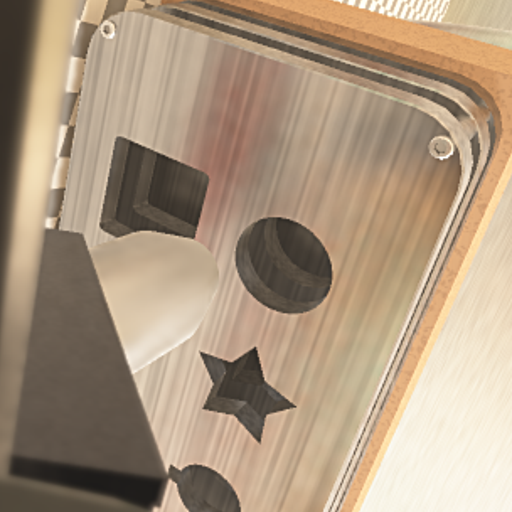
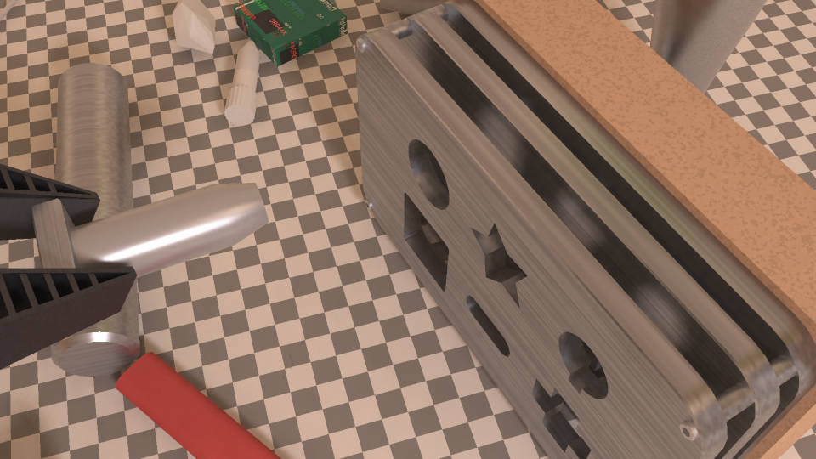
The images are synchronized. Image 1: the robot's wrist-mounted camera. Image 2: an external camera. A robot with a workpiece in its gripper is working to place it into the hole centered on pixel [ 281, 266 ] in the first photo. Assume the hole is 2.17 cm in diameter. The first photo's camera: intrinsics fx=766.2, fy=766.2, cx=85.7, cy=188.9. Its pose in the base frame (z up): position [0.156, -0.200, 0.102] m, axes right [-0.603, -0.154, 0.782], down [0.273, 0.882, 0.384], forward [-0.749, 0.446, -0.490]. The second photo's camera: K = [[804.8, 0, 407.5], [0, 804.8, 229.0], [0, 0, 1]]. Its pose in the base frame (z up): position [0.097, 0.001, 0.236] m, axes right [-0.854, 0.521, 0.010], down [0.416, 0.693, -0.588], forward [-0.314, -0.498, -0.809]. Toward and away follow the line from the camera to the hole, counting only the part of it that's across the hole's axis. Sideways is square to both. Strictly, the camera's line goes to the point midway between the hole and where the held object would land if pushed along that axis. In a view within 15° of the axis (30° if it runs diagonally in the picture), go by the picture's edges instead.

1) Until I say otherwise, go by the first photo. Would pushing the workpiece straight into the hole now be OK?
No. Swing the workpiece's rear end 4.4° down in the image and 7.0° away from the camera, pivoting on its tip. Move the workpiece 9.4 mm down in the image and 13.3 mm away from the camera. Then slide it straight in.
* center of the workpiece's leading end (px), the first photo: [186, 273]
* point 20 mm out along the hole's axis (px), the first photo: [238, 302]
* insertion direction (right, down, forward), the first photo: [0.60, -0.27, 0.75]
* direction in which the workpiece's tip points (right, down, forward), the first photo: [0.58, -0.14, 0.80]
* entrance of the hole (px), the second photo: [428, 174]
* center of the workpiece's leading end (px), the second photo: [261, 202]
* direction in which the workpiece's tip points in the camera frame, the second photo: [0.92, -0.32, 0.23]
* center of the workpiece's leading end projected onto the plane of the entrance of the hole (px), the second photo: [398, 141]
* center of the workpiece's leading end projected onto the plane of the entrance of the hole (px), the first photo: [296, 195]

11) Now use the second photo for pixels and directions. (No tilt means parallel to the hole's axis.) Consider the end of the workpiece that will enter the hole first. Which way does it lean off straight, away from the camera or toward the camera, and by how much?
Toward the camera, 5.2°

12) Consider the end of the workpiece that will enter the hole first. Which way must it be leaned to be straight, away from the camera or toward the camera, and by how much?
Away from the camera, 5.2°

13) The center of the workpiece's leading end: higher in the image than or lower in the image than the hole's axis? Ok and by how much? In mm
higher, 12.2 mm
